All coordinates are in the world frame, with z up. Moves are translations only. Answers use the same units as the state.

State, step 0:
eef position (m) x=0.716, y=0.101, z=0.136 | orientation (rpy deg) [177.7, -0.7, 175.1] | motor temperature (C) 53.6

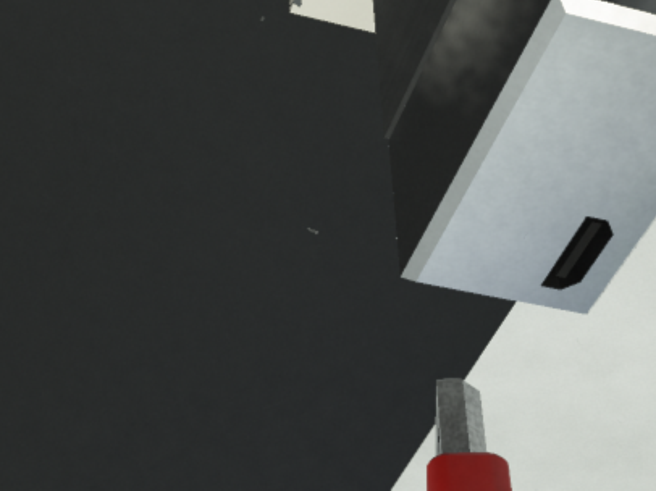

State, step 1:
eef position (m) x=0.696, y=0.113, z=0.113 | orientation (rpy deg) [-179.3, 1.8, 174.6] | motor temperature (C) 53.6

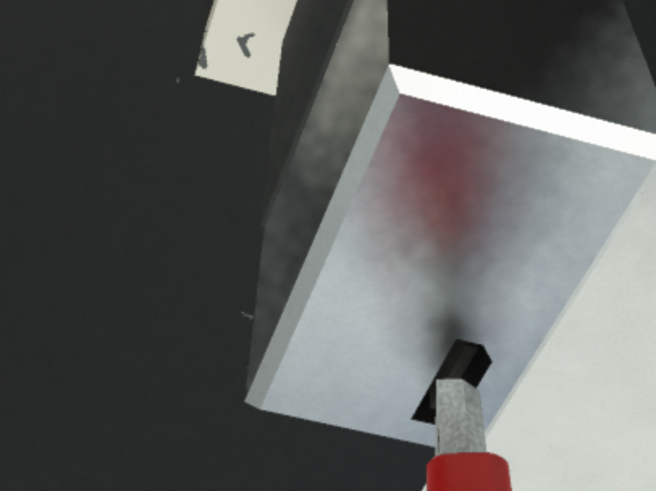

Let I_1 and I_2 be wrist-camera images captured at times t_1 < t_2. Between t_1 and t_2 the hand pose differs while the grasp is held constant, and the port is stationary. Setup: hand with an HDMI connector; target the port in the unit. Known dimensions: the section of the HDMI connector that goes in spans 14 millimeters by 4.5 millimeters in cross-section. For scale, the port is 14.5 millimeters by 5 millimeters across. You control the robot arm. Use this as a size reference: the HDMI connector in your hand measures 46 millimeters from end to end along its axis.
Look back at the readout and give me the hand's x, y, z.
x=0.696, y=0.113, z=0.113
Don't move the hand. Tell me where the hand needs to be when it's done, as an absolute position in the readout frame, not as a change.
x=0.696, y=0.113, z=0.113
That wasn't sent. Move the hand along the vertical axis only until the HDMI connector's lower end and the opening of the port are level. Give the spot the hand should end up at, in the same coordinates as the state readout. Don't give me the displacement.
x=0.696, y=0.113, z=0.109
